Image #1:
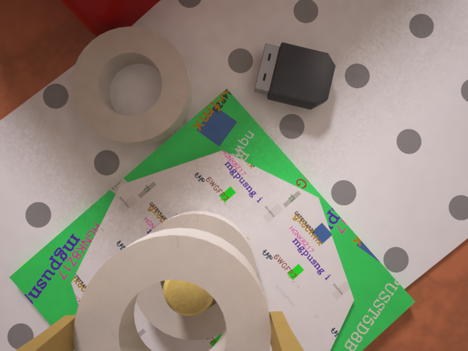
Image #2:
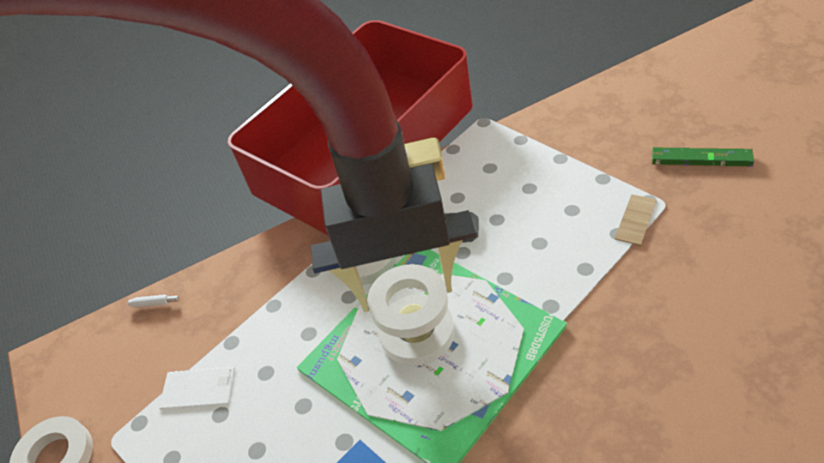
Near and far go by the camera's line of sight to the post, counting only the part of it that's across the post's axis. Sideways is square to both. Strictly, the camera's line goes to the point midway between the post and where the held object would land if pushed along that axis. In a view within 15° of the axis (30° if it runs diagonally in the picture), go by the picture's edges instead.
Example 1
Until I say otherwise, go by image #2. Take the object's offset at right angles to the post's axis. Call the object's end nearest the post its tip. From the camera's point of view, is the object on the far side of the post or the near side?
The near side

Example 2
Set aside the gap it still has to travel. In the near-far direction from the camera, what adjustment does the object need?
Move it farther from the camera.
